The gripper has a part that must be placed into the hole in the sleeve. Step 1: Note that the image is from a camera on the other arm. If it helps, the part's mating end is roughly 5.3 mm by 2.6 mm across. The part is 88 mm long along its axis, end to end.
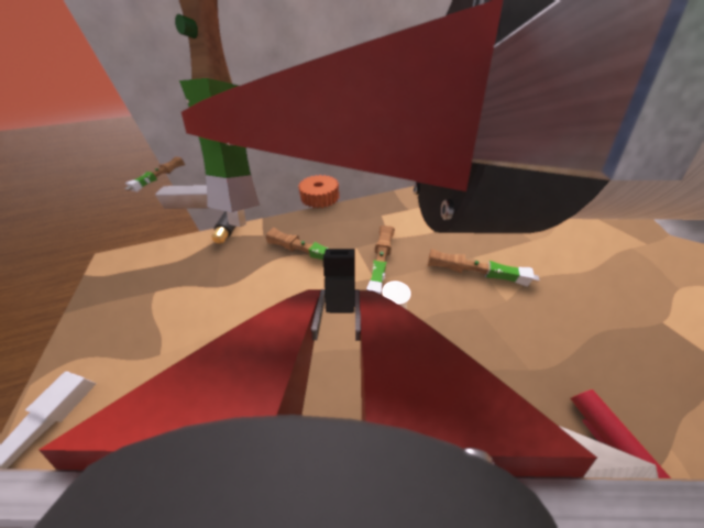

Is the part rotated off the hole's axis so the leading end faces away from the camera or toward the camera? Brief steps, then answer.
Leading end at (237, 224)
50 mm back along its center line: (202, 27)
If it were straight, that would be at (198, 29)
The difference has a component of 3.9 px toward the camera
At about 2.03 px/mm, that's 3.9 / 2.03 = 1.9 mm
Its back end leans asin(1.9 / 50) = 2° that way, so its leading end points away from the camera
=> Away

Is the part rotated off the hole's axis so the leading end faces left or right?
Left

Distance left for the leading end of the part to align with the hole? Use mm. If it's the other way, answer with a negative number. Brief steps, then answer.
Leading end at (237, 224), hole at (339, 252)
Gap along the axis ≈ 9.8 mm
Pushed straight in, it lands at (243, 251)
Its miss has a component of 95.9 px left
Scale that way ≈ 2.93 px/mm
Offset = 95.9 / 2.93 = 32.7 mm
=> -32.7

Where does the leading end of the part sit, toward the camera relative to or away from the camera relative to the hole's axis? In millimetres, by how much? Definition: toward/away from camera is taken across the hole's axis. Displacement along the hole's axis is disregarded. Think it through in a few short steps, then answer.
Leading end at (237, 224), hole at (339, 252)
Gap along the axis ≈ 9.8 mm
Pushed straight in, it lands at (243, 251)
Its miss has a component of 9.8 px away from the camera
Scale that way ≈ 1.07 px/mm
Offset = 9.8 / 1.07 = 9.2 mm
=> Away, 9.2 mm
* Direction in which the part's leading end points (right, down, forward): [-0.04, 0.89, 0.45]
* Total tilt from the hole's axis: 3 degrees
